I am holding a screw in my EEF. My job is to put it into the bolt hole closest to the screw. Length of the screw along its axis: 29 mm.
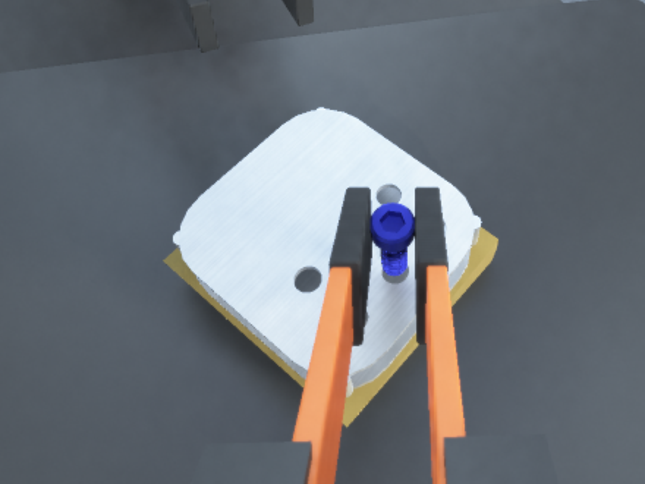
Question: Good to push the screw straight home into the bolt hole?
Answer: Yes. It's lined up and straight, so push it straight in.
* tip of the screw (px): (394, 264)
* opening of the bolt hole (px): (395, 270)
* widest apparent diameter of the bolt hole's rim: 28 px
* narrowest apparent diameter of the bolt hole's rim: 26 px
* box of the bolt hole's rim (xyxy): [381, 257, 409, 283]
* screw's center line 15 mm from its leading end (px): (393, 243)
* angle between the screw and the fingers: 52.1°
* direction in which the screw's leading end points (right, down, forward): [-0.05, 0.56, 0.83]
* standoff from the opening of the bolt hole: 5.1 mm
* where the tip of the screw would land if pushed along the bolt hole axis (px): (394, 270)
